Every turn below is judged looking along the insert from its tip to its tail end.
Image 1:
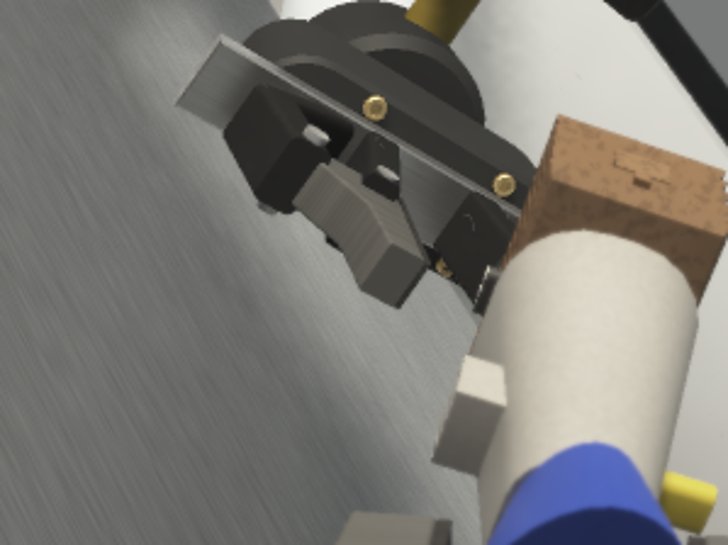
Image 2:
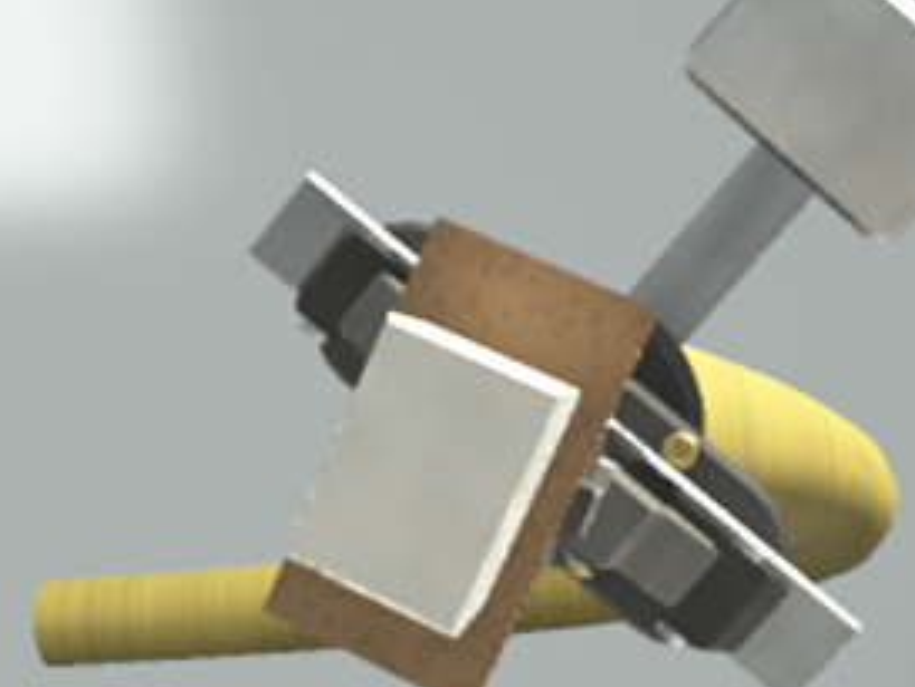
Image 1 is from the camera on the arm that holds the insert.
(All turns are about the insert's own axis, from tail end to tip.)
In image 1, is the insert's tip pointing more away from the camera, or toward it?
Away

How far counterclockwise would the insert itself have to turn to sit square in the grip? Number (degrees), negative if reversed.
-16

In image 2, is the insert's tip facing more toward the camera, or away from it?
Toward
